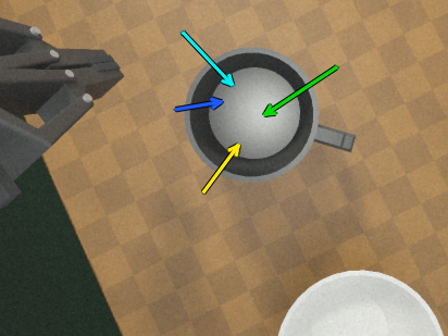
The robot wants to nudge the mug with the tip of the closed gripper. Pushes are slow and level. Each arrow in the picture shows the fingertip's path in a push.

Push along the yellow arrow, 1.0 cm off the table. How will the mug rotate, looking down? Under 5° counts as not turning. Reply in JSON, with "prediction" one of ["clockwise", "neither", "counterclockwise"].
{"prediction": "neither"}
